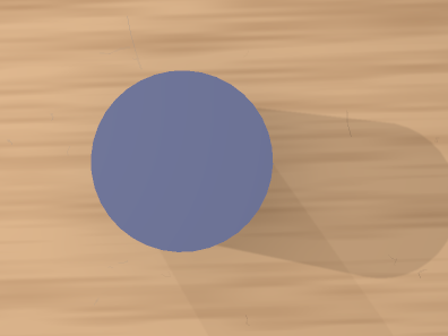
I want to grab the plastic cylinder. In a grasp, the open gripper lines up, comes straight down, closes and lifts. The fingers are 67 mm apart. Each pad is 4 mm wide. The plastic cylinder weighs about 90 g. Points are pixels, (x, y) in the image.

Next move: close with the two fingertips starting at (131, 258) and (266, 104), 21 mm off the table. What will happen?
It's held firmly, and lifts cleanly.
